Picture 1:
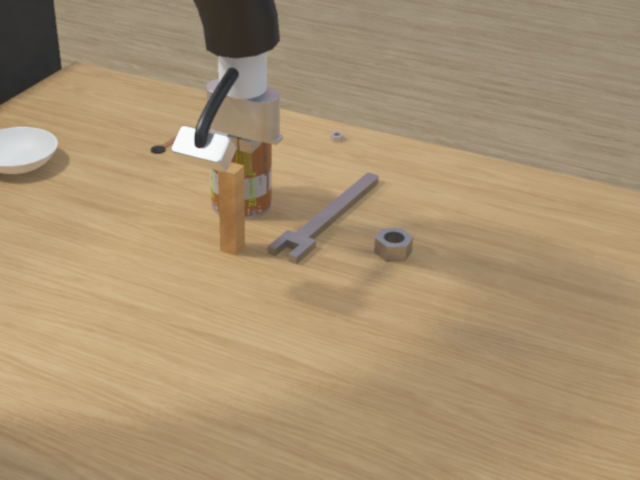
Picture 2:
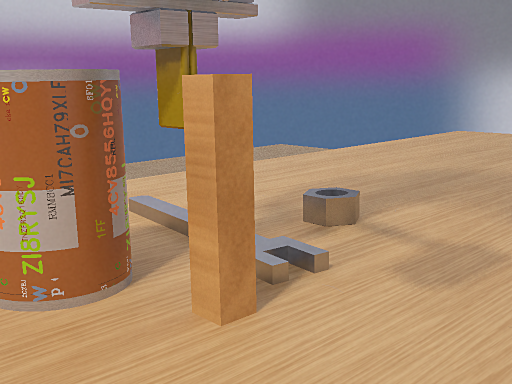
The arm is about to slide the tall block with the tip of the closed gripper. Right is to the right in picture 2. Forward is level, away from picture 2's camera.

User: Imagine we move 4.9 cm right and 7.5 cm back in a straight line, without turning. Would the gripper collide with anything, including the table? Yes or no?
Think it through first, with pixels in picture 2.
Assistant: Path of the gripper's tip: (178, 127) to (294, 143)
Height above the table: 8.3 cm to 8.3 cm
After 0.7 cm, a finger hits the tall block at (195, 74).
Answer: Yes
